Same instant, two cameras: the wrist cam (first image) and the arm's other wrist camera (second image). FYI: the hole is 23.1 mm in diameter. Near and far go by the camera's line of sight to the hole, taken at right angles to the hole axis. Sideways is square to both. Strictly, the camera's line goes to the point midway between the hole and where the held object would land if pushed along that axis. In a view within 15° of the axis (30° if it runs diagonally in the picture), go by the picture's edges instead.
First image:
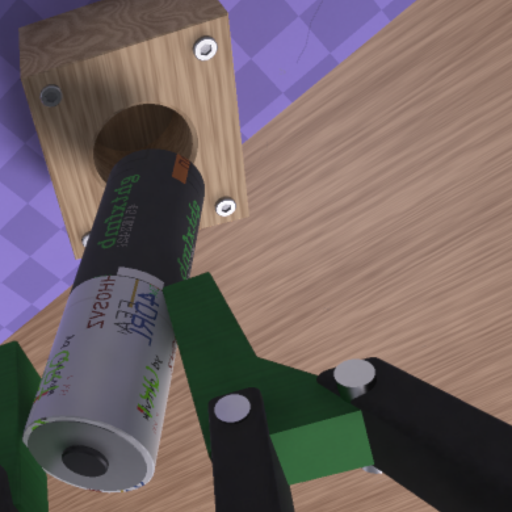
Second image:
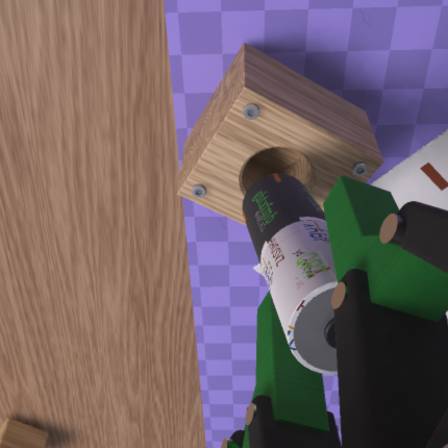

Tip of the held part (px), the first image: (155, 188)
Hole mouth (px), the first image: (143, 152)
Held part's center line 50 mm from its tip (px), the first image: (110, 361)
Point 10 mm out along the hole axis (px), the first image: (149, 173)
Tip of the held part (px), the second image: (276, 206)
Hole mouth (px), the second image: (277, 179)
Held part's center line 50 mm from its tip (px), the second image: (316, 281)
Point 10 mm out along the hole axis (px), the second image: (278, 197)
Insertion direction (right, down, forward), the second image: [0.03, -0.65, 0.76]
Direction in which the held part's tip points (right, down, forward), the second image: [-0.08, -0.39, 0.92]
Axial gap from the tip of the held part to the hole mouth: 15 mm
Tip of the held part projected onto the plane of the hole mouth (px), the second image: (273, 178)
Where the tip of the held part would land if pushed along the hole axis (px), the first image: (144, 156)
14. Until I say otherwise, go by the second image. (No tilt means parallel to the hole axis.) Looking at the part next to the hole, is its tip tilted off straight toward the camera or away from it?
Its tip is tilted off away from the camera.
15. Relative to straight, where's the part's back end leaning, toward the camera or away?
It's leaning toward the camera.
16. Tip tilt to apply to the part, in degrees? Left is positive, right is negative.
-9°
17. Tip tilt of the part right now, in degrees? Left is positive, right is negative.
+9°
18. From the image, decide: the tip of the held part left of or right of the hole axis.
Left
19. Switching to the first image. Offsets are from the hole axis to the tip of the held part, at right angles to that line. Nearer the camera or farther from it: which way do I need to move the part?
Nearer the camera.
